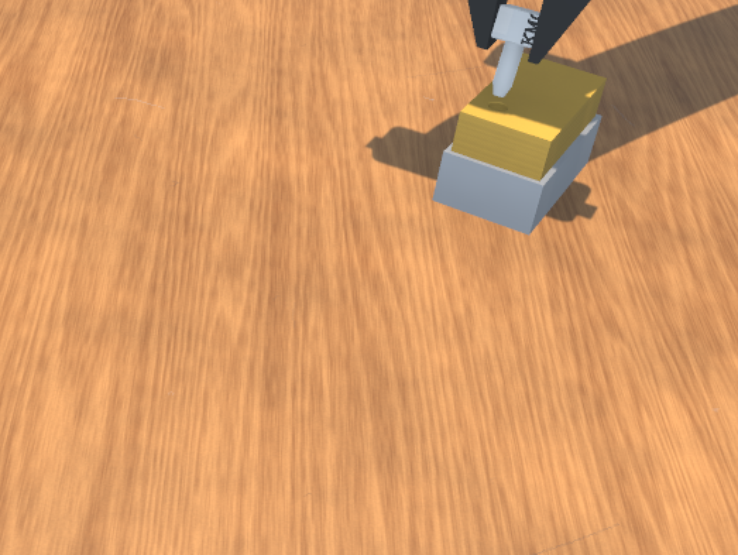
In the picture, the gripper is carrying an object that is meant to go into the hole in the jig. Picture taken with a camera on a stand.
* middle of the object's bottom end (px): (498, 95)
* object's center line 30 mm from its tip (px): (522, 21)
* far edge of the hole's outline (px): (499, 102)
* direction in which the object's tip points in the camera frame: [-0.22, 0.90, 0.38]
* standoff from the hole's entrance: 6 mm
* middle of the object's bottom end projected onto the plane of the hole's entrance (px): (495, 108)
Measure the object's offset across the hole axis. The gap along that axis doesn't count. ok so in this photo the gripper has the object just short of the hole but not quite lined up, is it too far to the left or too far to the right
too far to the left
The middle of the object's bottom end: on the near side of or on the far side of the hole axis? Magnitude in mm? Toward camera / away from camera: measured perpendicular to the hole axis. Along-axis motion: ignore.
near side, 3 mm
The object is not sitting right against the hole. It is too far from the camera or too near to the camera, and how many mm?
Too near to the camera, by 3 mm.
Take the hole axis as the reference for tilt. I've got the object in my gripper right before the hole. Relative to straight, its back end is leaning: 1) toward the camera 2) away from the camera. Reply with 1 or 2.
2
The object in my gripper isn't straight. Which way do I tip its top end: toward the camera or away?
Toward the camera.
